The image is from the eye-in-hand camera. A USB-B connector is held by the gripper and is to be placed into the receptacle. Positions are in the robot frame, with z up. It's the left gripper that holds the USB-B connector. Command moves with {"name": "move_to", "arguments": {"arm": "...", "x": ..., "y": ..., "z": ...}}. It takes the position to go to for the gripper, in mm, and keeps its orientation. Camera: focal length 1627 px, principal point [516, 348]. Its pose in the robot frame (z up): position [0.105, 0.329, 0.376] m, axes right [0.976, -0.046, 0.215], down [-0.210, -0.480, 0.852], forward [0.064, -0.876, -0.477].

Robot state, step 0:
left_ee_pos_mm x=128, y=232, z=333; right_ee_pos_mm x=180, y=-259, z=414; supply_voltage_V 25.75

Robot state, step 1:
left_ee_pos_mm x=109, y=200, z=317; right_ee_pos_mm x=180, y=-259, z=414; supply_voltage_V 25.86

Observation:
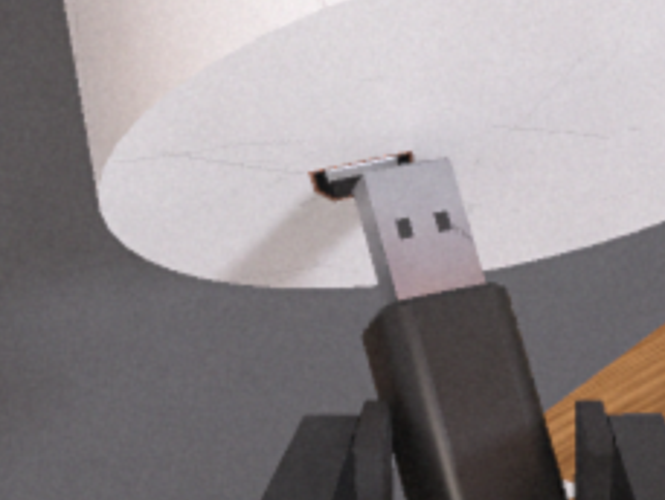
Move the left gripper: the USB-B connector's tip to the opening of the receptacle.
{"name": "move_to", "arguments": {"arm": "left", "x": 106, "y": 198, "z": 315}}

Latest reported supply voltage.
25.86 V
